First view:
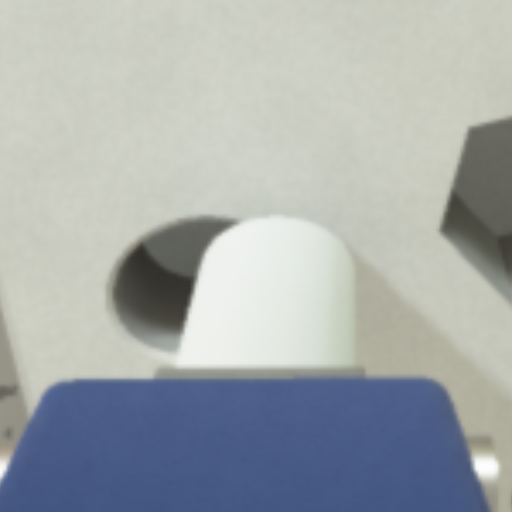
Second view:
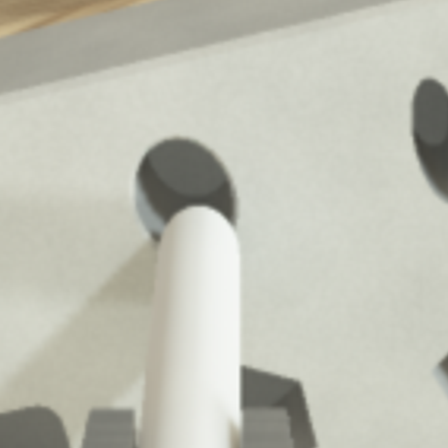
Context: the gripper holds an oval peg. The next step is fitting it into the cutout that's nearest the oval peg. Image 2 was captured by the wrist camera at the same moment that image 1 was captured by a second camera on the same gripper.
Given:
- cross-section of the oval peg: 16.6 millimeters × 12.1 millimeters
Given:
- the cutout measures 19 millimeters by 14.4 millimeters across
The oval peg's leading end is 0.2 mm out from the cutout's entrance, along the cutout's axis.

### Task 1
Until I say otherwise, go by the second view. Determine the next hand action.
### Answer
Twist the oval peg 14° anticlockwise, as seen from its rear end. Move the oval peg 3 mm to the left and 9 mm nearer to the camera. Then slide it straight in.
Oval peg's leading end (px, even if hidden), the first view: (278, 270)
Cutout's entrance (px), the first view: (197, 289)
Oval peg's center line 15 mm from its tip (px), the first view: (272, 317)
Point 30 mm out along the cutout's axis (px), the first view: (169, 397)
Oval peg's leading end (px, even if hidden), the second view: (198, 256)
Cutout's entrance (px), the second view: (183, 200)
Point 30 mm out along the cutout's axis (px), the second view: (174, 283)
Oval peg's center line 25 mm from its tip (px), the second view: (195, 329)
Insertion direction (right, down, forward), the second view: [0.01, -0.34, 0.94]
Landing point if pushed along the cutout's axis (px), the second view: (198, 255)
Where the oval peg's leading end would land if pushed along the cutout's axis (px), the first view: (278, 269)

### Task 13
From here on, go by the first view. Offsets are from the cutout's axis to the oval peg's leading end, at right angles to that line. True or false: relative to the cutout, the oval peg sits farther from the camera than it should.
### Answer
False

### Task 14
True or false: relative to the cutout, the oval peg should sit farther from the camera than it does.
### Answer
True
